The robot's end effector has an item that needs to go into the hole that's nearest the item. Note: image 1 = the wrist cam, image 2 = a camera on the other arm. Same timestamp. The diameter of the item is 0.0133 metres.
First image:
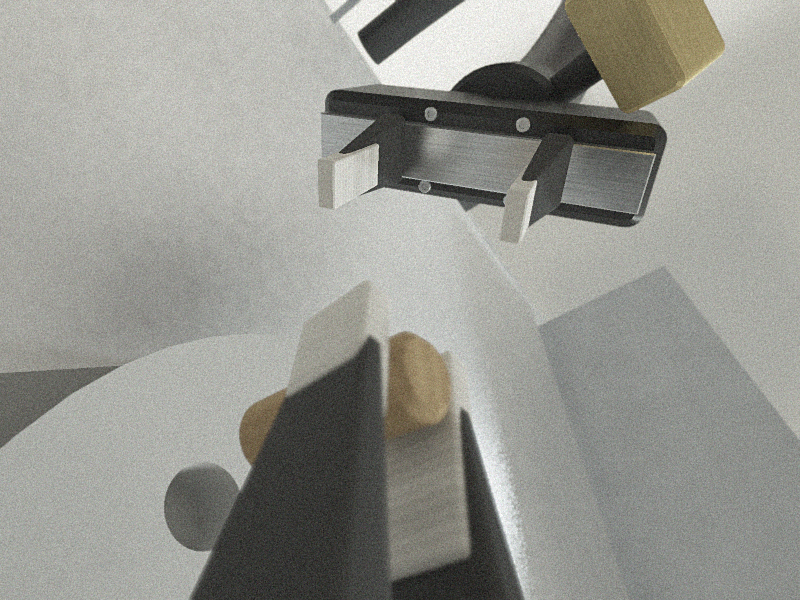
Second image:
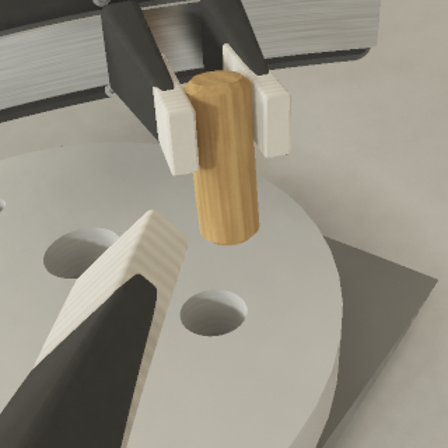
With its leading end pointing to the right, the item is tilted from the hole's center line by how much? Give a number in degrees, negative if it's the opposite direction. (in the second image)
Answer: 1.3
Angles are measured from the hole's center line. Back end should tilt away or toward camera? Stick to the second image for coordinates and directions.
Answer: toward
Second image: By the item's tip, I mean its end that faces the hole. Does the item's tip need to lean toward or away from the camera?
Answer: It needs to lean away from the camera.
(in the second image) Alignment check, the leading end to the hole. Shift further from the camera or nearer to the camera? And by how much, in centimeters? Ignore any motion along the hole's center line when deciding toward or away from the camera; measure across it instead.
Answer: Further, 0.17 cm
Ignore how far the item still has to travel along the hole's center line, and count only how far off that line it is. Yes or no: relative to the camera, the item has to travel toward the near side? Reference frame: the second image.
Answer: No
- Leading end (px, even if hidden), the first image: [267, 438]
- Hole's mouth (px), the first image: [205, 504]
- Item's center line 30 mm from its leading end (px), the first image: [394, 386]
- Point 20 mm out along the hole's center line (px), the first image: [268, 474]
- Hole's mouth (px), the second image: [213, 312]
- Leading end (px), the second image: [230, 233]
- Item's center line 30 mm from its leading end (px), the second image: [218, 107]
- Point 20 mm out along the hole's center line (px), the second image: [206, 249]
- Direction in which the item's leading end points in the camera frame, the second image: [0.01, 0.75, 0.66]
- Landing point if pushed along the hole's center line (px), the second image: [236, 314]
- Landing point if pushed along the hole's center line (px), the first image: [188, 480]
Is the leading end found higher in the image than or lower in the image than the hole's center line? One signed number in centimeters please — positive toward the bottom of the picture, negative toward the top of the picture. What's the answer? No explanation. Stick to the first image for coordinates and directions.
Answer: -0.57
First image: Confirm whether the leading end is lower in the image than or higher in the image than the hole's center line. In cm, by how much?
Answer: Higher, 0.57 cm
